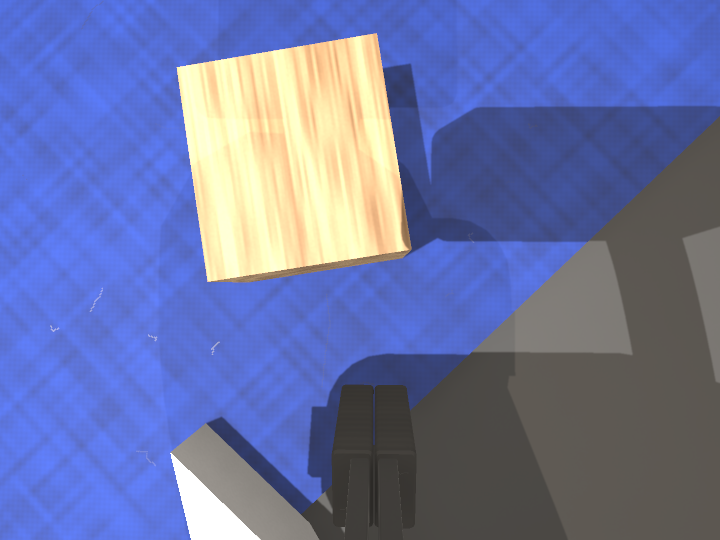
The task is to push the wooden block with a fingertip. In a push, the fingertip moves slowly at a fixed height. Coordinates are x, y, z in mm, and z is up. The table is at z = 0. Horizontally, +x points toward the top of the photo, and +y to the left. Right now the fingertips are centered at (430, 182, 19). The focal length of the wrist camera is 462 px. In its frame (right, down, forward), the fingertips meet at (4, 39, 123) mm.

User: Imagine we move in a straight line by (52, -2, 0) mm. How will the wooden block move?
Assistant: It slides, and turns counterclockwise by about 20° (seen from above).
